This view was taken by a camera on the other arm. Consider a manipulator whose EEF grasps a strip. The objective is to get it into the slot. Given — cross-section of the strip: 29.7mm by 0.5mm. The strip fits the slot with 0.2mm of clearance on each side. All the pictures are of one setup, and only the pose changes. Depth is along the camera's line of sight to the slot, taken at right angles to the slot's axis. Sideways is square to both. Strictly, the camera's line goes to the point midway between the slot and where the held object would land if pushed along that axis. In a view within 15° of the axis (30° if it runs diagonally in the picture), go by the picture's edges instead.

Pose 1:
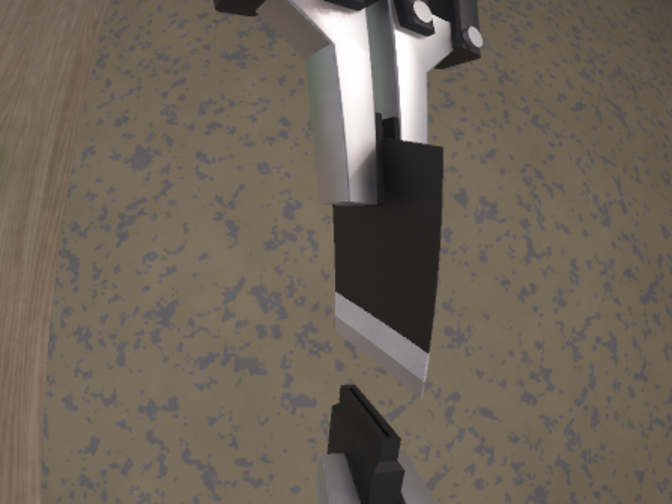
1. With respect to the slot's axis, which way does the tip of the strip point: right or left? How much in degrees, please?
right, 0.9°
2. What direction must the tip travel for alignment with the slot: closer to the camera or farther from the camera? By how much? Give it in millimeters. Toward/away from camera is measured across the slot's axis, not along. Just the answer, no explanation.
farther, 8.4 mm
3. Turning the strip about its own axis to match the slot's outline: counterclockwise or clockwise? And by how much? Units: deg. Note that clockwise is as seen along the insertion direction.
clockwise, 19.2°
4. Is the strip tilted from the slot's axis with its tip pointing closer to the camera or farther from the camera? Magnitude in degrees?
farther, 18.1°
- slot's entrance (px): (367, 408)
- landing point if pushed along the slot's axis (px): (367, 422)
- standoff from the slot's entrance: 14.0 mm

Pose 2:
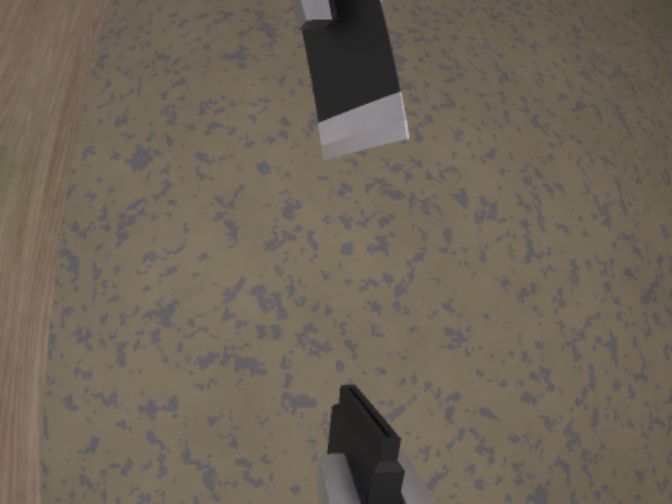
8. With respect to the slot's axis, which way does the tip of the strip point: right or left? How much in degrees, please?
right, 6.3°
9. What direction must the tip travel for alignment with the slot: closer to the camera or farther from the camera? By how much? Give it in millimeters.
closer, 4.2 mm
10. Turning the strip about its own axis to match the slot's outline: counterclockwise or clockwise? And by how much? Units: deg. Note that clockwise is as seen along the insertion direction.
clockwise, 21.6°
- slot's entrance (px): (367, 408)
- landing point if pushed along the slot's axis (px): (352, 400)
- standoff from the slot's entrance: 58.9 mm

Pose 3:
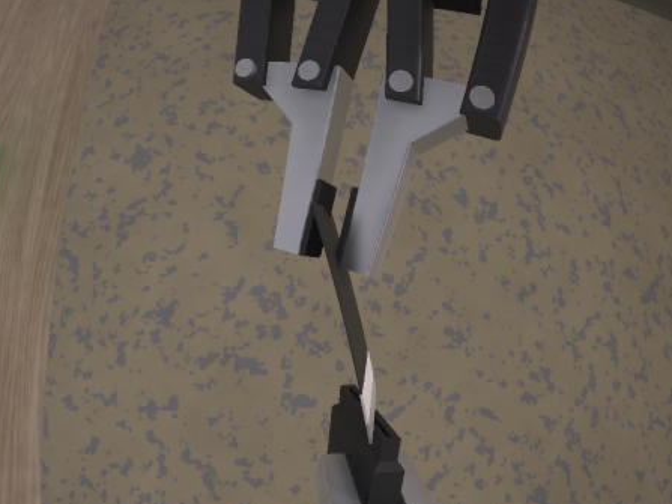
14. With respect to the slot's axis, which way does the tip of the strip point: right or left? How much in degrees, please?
right, 17.0°
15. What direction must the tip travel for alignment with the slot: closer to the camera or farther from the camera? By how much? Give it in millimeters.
farther, 7.8 mm
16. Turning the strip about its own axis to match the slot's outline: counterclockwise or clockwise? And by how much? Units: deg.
counterclockwise, 20.9°
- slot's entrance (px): (367, 408)
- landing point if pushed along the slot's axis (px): (372, 422)
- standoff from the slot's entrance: 2.3 mm

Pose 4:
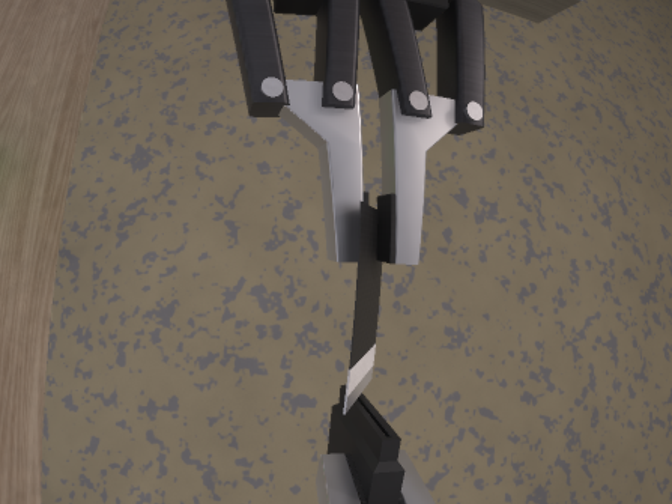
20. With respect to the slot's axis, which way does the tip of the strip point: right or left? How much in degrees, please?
left, 1.4°
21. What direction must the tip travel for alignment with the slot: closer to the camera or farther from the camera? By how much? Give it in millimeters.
closer, 5.6 mm
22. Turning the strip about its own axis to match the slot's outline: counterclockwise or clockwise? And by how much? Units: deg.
counterclockwise, 30.6°
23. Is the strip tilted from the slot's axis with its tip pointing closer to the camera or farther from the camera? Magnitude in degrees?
closer, 1.4°
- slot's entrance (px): (367, 408)
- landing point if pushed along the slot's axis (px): (358, 399)
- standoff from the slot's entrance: 1.2 mm

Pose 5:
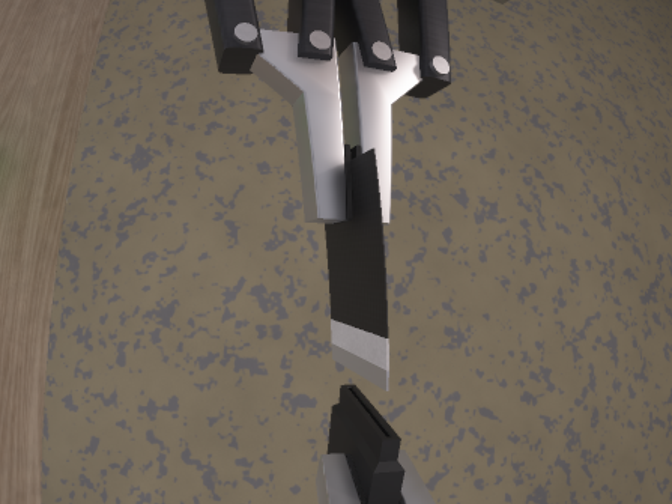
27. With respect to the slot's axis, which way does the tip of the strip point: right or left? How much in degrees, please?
right, 5.7°
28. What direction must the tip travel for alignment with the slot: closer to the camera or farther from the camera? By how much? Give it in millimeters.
farther, 5.1 mm
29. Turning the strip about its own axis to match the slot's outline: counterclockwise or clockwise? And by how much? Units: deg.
clockwise, 6.1°
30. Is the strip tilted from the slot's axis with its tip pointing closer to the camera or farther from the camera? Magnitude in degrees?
closer, 2.1°
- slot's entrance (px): (367, 408)
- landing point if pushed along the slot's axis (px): (352, 415)
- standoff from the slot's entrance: 10.0 mm

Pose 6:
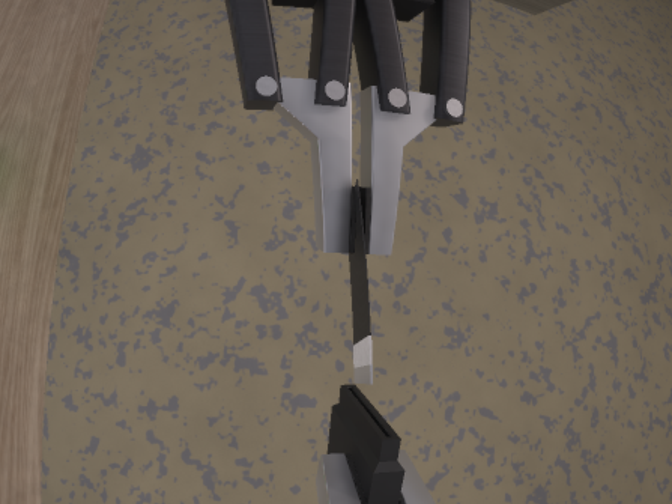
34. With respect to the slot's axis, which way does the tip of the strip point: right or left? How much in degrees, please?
right, 6.7°
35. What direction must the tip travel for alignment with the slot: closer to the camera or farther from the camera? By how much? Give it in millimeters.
closer, 2.5 mm
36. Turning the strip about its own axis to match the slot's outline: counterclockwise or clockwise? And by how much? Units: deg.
counterclockwise, 11.1°
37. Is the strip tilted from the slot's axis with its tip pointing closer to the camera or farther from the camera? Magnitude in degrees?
closer, 17.8°
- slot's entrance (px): (367, 408)
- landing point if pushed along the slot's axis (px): (360, 403)
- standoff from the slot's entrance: 5.1 mm
